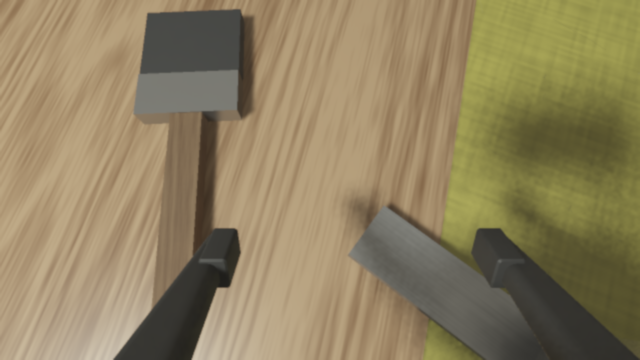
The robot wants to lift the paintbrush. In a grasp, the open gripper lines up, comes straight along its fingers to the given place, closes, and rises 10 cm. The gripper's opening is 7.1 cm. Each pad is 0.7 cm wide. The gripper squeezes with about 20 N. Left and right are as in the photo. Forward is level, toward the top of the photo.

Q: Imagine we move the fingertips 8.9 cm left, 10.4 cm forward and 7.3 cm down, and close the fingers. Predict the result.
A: It's held firmly, and lifts cleanly.

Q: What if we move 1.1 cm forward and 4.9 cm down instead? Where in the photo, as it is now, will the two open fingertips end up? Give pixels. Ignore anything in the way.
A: (266, 231) and (424, 231)

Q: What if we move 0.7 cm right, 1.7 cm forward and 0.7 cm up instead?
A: (263, 180) and (499, 180)

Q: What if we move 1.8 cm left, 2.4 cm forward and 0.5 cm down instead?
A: (194, 172) and (403, 172)
